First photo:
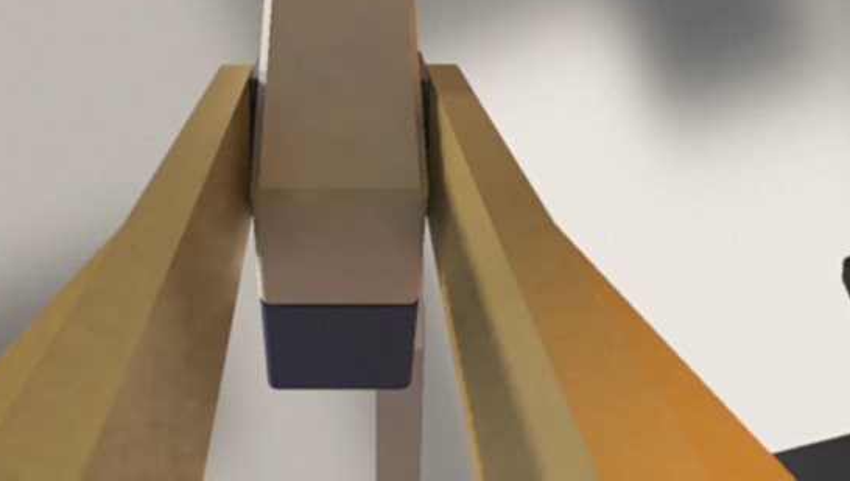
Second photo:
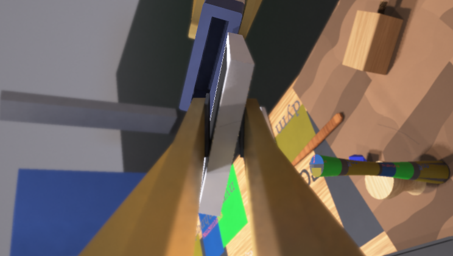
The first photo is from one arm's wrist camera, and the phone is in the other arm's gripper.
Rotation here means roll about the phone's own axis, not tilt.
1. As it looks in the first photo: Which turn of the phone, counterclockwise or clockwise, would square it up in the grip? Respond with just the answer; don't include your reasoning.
Clockwise
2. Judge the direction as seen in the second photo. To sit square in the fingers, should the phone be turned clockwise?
No
